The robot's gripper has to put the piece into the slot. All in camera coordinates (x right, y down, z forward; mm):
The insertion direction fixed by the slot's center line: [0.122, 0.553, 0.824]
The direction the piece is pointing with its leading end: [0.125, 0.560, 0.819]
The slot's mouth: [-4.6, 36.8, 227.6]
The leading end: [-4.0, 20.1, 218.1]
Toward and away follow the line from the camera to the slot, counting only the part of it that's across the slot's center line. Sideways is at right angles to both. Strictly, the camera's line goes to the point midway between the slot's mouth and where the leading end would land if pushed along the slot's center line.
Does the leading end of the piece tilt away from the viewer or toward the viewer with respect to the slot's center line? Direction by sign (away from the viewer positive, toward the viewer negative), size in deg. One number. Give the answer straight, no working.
-1
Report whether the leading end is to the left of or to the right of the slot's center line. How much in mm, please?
5.0 mm right
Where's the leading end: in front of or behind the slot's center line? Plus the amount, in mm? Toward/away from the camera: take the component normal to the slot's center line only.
7.5 mm behind
